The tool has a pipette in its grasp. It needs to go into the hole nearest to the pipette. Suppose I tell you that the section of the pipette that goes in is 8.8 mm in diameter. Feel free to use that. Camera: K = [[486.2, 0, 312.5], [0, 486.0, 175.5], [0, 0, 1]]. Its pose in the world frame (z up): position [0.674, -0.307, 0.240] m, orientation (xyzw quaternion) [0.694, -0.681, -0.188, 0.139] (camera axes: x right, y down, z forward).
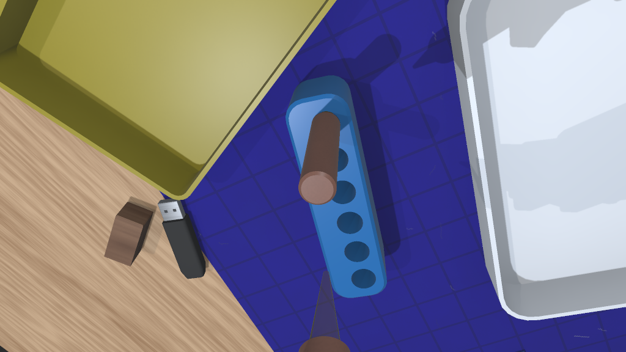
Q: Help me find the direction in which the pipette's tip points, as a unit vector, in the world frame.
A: [0.03, 0.03, -1.00]
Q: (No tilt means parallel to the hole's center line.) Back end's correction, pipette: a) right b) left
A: b
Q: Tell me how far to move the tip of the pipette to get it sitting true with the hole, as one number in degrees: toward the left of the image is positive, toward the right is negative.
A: -2°
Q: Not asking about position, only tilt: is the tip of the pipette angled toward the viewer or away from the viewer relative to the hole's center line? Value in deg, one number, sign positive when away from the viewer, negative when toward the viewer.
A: -1
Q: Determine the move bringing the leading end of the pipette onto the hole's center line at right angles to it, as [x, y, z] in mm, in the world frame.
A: [-2.5, 0.3, 0.0]
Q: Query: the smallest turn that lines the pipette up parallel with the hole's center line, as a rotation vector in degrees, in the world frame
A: [-2, 2, 0]
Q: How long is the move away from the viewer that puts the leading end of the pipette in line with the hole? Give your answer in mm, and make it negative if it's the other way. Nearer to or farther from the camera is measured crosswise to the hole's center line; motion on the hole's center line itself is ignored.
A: 2.5
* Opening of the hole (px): [334, 159]
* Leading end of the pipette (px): [326, 272]
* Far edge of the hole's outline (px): [333, 172]
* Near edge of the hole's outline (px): [335, 147]
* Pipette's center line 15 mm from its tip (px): [325, 307]
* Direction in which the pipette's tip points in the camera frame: [0.04, -0.48, 0.88]
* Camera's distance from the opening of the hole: 22.9 cm
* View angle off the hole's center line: 25°
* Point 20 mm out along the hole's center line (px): [332, 179]
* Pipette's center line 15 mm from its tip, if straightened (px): [323, 306]
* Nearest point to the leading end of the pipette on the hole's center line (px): [325, 279]
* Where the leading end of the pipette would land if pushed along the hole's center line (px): [335, 154]
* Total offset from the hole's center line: 2.5 mm
